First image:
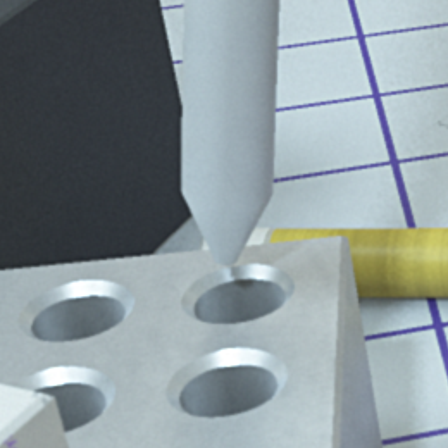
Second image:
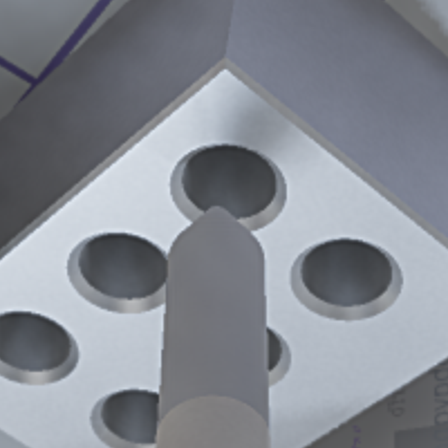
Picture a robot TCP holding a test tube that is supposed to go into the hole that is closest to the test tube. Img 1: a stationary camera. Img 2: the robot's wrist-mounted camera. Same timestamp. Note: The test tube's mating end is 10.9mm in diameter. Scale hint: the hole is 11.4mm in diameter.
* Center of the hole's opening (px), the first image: (238, 293)
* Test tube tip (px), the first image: (225, 260)
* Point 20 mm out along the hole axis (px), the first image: (209, 153)
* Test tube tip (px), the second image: (216, 216)
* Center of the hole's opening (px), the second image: (228, 189)
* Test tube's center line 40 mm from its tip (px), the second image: (213, 430)
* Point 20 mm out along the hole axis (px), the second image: (211, 306)
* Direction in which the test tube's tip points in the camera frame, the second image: [0.00, -0.57, 0.82]
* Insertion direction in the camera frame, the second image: [0.09, -0.70, 0.71]
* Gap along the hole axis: 4.7 mm
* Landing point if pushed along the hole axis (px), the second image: (220, 190)
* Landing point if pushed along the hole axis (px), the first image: (232, 292)
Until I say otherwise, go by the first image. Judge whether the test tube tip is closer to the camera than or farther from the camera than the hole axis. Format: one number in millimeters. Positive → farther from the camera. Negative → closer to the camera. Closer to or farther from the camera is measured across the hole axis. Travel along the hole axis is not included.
+0.7
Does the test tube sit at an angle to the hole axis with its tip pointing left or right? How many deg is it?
Left, 11°
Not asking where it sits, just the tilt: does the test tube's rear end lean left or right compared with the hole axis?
Right
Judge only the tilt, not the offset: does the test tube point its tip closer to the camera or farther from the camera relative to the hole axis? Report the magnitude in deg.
Closer, 1°
